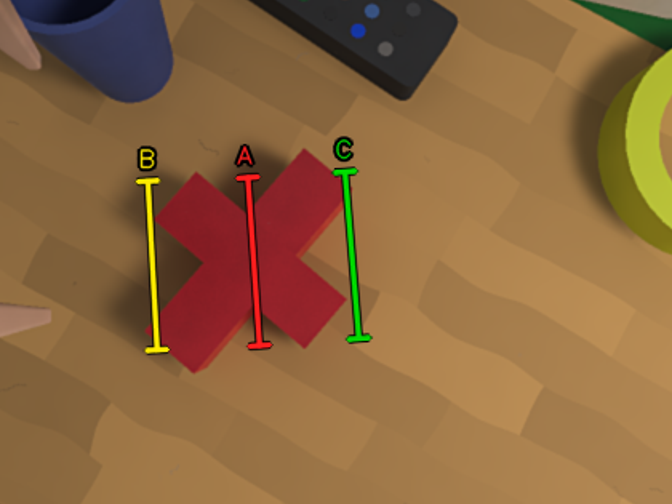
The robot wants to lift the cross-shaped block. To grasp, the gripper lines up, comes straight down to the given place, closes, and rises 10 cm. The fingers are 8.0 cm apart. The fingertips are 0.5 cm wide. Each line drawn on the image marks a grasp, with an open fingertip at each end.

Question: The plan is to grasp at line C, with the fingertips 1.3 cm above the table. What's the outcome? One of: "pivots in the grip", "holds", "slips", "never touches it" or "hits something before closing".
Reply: slips
